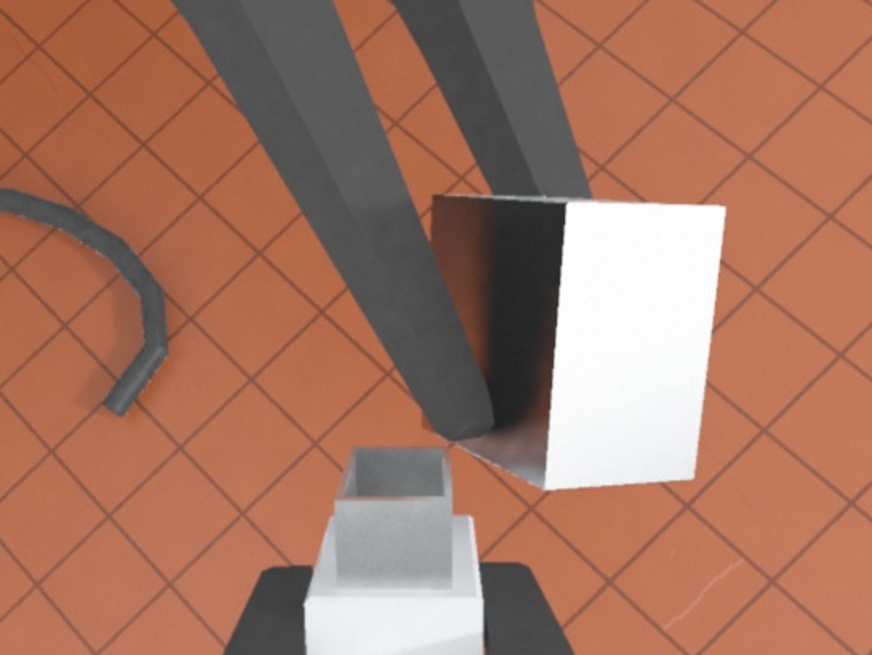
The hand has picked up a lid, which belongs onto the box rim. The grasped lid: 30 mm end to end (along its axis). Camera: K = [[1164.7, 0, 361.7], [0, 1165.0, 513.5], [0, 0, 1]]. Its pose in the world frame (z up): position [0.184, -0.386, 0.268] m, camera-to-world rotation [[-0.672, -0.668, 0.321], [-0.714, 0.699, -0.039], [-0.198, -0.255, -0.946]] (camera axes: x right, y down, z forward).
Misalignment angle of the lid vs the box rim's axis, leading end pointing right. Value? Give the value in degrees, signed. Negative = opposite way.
-2.8

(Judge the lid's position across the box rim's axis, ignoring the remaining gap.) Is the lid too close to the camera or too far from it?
Too far

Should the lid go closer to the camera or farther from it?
Closer

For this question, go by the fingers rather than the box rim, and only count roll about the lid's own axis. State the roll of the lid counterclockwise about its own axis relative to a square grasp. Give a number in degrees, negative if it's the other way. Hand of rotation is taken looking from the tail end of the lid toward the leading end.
-18.5

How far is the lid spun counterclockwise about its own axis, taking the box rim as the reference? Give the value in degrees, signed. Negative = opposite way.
24.3

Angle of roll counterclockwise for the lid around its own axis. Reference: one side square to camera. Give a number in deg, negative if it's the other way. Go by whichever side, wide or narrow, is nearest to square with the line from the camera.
30.7

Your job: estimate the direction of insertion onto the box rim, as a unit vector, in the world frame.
[-0.56, 0.65, -0.51]

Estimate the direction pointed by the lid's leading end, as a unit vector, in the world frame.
[-0.53, 0.68, -0.50]

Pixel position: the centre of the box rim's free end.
(396, 470)

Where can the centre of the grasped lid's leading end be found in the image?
(546, 452)

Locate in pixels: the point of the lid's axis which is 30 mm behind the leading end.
(565, 202)

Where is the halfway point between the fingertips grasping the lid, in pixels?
(556, 420)

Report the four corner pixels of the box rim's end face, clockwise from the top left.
(350, 445), (449, 445), (452, 500), (334, 500)

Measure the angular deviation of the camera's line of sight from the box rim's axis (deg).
75.8°

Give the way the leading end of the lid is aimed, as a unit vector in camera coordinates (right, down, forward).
[-0.03, 0.96, 0.28]

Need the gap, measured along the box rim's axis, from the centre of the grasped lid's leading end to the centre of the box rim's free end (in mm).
1.9 mm

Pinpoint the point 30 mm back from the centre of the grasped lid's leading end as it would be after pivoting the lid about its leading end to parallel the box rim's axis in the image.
(553, 202)

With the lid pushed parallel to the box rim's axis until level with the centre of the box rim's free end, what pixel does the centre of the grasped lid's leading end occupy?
(545, 467)

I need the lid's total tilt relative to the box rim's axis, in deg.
2.8°
